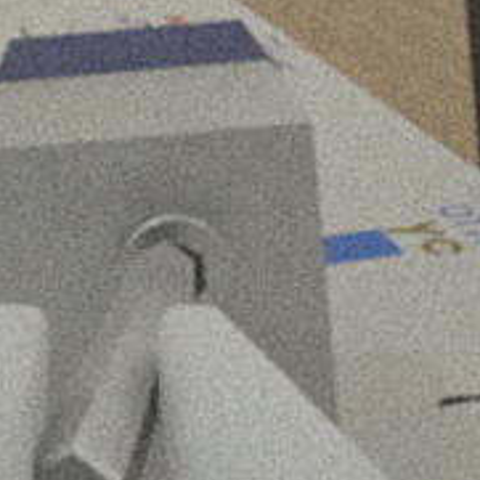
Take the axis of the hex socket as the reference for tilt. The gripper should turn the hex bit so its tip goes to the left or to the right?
So the tip goes to the left.
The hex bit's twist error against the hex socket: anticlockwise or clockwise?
The twist error is clockwise.
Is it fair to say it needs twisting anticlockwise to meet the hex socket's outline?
Yes
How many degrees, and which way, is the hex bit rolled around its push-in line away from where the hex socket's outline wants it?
5° clockwise.
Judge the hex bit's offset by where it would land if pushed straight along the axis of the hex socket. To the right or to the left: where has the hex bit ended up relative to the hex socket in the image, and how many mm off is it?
To the left, 1.5 mm
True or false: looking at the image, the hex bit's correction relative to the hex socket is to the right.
True
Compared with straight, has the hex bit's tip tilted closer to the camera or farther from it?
Farther from the camera.
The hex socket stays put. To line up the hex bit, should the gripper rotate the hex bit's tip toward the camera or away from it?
Rotate the tip 11° toward the camera.
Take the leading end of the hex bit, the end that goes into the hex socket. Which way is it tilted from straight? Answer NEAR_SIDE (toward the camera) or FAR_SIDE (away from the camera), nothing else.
FAR_SIDE
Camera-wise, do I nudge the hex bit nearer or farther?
farther
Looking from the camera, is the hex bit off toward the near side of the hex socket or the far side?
Near side
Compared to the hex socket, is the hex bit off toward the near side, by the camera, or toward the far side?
Toward the near side, 3.5 mm.
